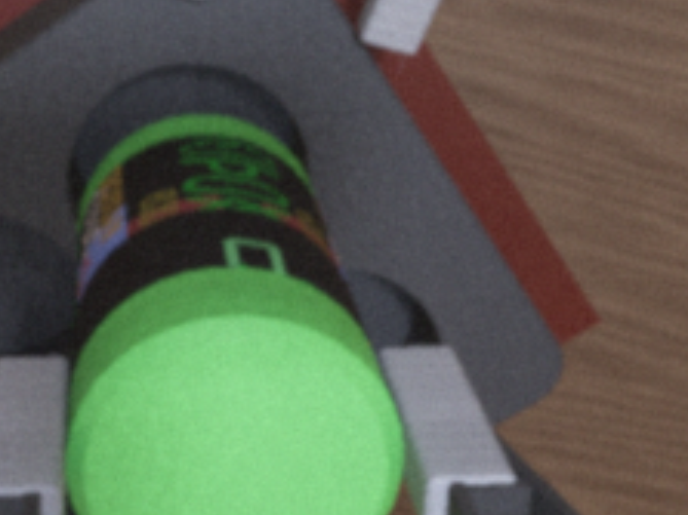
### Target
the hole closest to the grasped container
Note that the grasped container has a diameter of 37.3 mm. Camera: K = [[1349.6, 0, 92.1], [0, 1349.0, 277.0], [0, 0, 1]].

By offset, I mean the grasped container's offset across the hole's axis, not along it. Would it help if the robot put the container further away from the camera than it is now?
No
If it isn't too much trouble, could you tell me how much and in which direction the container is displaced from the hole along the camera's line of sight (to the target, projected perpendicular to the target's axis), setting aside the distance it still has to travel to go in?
1.2 mm away from the camera
